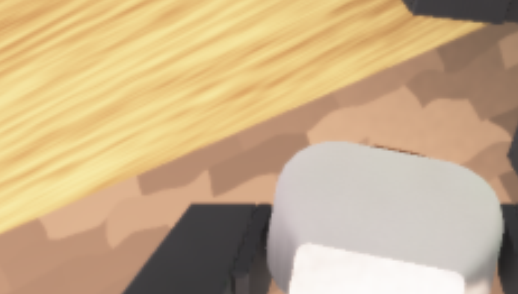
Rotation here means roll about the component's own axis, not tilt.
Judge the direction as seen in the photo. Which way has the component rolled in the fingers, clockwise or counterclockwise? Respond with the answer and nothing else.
Clockwise
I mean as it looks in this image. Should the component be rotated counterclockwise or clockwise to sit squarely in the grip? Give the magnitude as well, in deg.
Counterclockwise, 10.6°
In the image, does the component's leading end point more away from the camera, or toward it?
Away
